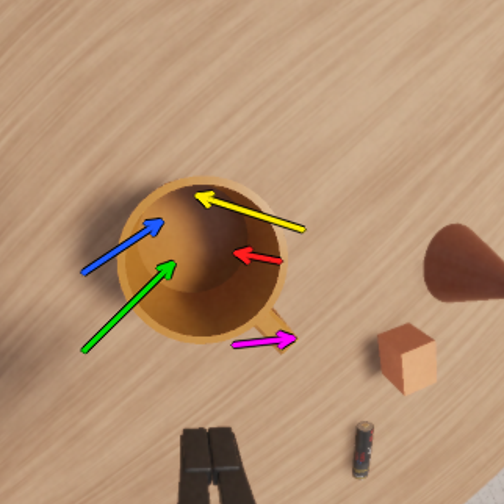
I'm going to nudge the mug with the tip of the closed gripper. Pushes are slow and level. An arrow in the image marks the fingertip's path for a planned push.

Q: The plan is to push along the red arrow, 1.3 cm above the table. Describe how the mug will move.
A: It slides along with almost no turn.
